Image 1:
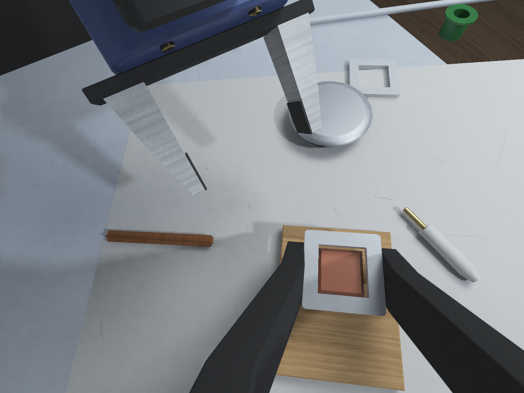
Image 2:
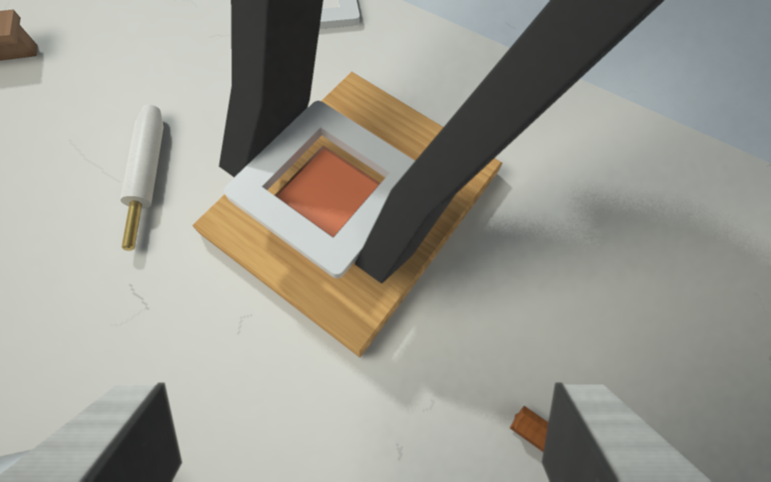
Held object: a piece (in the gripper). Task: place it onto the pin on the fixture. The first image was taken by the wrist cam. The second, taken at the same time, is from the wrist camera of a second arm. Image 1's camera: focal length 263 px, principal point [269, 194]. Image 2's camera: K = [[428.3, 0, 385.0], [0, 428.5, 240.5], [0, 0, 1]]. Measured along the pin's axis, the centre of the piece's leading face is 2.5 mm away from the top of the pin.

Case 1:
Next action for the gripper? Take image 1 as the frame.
It's lined up and straight, so guide it straight on.
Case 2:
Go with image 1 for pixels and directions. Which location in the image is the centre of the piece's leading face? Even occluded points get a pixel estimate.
[341, 270]
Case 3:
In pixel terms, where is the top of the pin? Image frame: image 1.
[340, 271]
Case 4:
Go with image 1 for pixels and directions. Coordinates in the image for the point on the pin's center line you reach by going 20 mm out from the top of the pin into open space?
[347, 265]
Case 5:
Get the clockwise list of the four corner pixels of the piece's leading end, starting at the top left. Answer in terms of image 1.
[304, 231], [378, 236], [384, 316], [301, 308]
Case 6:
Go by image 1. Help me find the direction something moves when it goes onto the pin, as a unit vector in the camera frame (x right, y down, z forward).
[0.07, 0.40, 0.91]
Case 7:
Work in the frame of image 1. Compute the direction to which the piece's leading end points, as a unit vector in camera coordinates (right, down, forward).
[0.08, 0.40, 0.91]
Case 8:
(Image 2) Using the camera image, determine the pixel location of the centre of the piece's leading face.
[327, 186]
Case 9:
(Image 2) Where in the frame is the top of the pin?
[328, 190]
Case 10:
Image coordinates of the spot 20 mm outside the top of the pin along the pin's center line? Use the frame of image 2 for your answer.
[321, 152]
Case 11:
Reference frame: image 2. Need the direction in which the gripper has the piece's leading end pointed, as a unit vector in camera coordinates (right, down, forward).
[-0.05, 0.39, 0.92]
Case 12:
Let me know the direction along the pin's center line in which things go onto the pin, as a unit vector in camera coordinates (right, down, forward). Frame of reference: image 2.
[-0.04, 0.39, 0.92]
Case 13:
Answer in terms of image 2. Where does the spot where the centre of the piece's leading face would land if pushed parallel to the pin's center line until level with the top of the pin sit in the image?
[328, 190]
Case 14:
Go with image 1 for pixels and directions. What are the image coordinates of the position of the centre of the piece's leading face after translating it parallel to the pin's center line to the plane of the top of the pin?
[340, 271]
